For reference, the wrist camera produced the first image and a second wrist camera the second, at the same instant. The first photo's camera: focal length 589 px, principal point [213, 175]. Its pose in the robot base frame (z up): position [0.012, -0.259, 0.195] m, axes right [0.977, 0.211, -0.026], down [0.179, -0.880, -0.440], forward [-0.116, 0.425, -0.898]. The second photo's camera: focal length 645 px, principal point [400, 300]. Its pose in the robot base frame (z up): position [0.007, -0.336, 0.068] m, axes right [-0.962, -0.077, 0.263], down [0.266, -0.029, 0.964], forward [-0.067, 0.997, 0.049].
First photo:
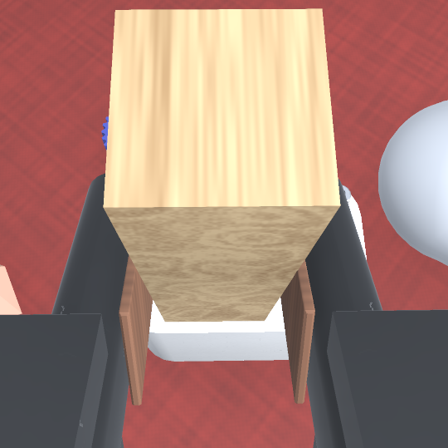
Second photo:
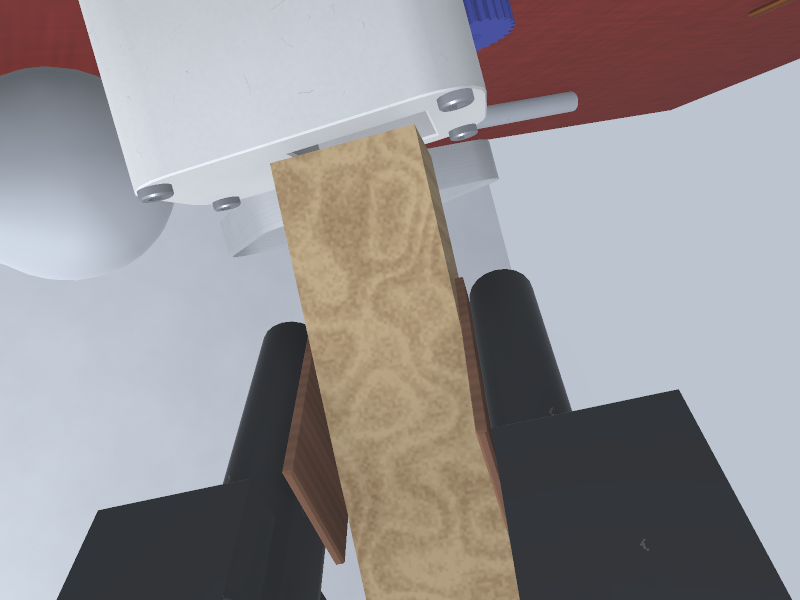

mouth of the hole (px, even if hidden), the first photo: [208, 244]
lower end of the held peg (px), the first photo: [214, 272]
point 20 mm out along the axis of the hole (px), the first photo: [205, 216]
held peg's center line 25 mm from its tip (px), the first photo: [215, 248]
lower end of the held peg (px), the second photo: [357, 159]
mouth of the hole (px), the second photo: [369, 143]
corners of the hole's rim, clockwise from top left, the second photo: [289, 153], [425, 111], [436, 135], [325, 169]
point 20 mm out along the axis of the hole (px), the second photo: [396, 242]
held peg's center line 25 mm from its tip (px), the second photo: [387, 292]
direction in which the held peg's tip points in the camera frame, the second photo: [-0.22, -0.98, 0.03]
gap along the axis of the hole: 3.9 mm
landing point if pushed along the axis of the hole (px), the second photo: [352, 139]
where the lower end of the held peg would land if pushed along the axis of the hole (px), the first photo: [214, 276]
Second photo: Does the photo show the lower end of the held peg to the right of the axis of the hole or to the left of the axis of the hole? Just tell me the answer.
left
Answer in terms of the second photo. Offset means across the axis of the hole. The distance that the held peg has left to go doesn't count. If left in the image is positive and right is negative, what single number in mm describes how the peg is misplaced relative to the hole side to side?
+2.9 mm
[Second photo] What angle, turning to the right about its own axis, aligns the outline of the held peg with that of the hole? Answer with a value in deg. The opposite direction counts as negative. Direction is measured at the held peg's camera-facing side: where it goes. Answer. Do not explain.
0
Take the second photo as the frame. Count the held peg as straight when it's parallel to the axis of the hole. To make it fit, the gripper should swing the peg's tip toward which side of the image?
Left
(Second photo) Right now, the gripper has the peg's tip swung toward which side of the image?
Right
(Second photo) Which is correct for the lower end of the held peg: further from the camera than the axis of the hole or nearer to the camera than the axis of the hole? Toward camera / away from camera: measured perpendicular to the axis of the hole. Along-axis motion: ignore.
nearer
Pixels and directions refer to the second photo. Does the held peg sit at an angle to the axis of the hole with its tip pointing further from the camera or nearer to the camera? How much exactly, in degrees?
further, 5 degrees
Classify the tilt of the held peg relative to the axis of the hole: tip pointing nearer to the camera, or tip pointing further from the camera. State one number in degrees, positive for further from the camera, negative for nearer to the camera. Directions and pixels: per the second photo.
5
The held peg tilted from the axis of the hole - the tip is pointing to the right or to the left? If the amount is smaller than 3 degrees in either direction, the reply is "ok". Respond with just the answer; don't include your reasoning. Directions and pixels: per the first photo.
ok
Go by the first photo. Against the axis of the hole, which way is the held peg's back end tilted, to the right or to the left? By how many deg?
right, 1 degree
